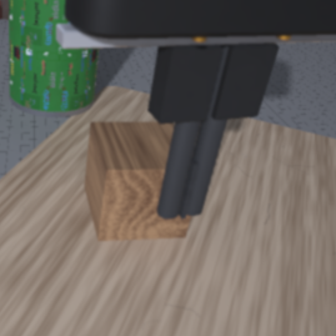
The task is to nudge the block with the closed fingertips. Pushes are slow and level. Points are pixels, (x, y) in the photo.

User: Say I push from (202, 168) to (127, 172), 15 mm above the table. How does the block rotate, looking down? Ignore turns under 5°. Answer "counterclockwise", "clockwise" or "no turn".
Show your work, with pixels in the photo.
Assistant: In the photo, it goes mostly left.
The center of mass is at (136, 178). Projected to the push's height, it's at (135, 189).
The push's line passes above the center of mass.
Pushing left, above the center of mass, turns it counterclockwise.
Answer: counterclockwise
